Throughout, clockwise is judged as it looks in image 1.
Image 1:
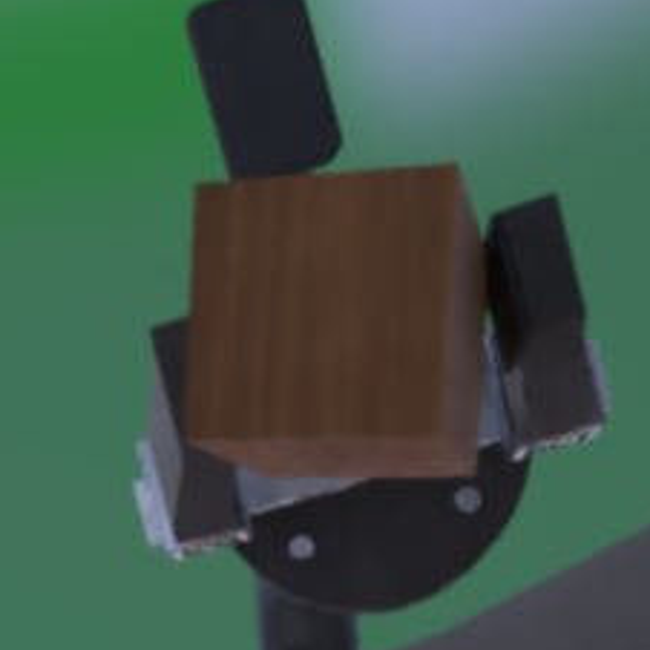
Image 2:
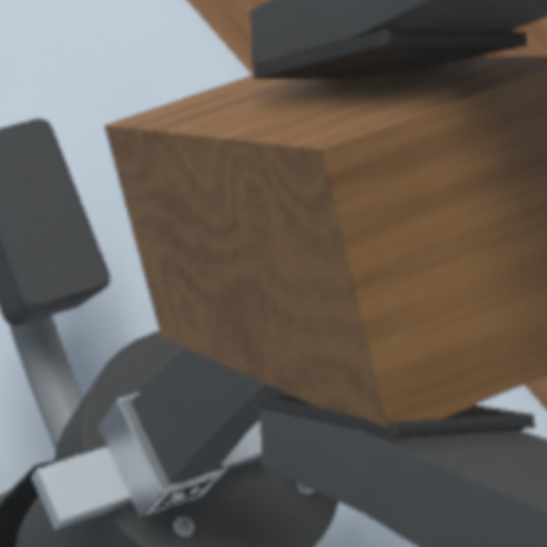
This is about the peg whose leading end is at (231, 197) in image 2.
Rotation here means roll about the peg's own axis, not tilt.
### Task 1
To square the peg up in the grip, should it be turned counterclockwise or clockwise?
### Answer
counterclockwise
